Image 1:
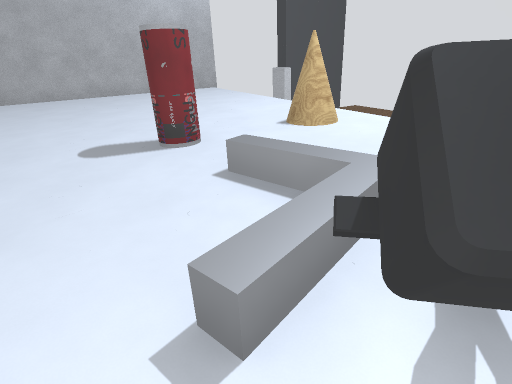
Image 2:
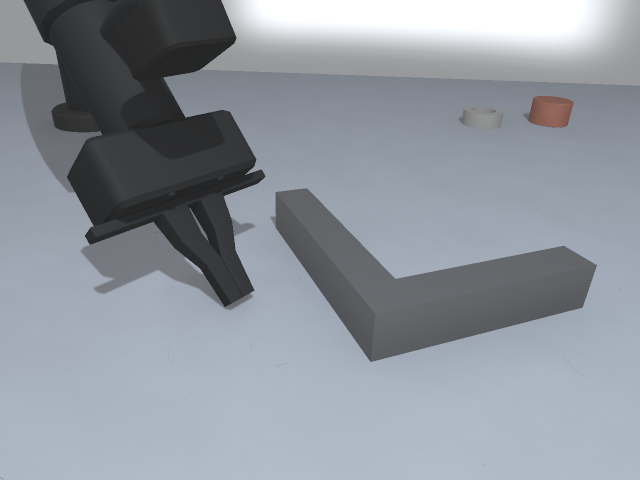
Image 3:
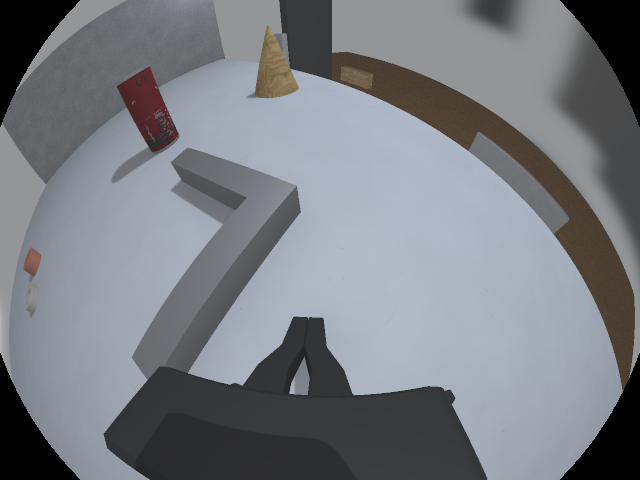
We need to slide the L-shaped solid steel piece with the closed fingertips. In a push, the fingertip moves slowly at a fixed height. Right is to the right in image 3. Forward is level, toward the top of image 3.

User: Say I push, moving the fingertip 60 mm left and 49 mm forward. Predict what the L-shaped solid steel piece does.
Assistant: It slides along with almost no turn.
